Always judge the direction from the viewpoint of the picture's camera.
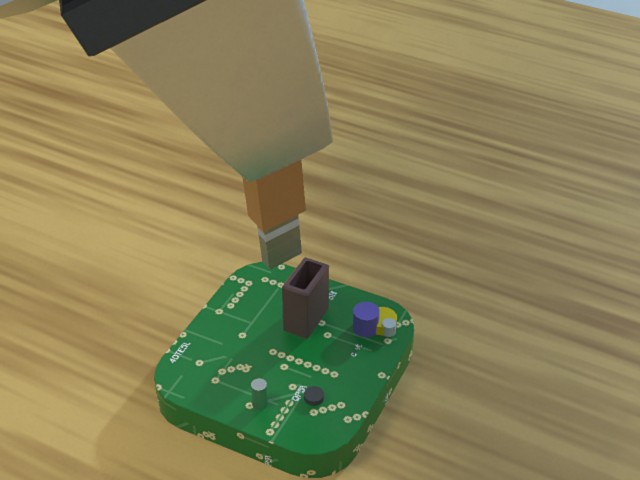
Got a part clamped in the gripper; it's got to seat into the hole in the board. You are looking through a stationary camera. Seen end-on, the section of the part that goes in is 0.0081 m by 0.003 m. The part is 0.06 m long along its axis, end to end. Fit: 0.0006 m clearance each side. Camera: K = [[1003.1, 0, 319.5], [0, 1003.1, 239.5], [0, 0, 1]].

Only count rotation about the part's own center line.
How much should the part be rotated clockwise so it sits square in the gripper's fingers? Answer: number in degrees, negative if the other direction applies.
+19.6

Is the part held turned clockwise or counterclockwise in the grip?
counterclockwise
